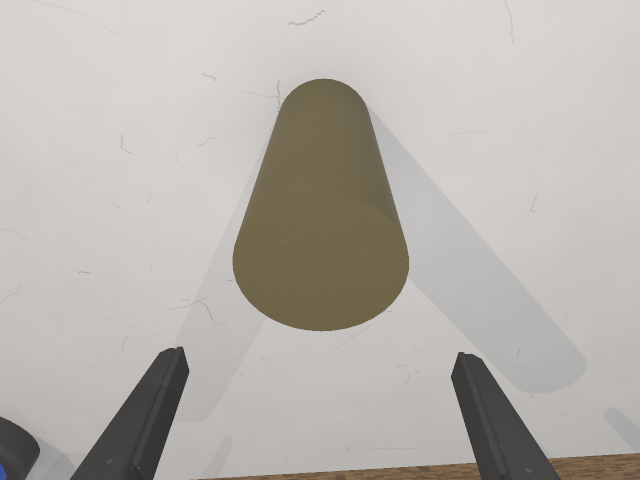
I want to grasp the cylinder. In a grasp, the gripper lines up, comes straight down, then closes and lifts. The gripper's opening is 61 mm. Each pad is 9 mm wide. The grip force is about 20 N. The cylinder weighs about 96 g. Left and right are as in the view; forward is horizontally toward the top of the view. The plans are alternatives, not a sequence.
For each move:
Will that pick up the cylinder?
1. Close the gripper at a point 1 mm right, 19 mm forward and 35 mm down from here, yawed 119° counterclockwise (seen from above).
Yes
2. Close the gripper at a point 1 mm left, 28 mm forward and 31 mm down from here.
Yes
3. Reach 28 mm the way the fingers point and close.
No
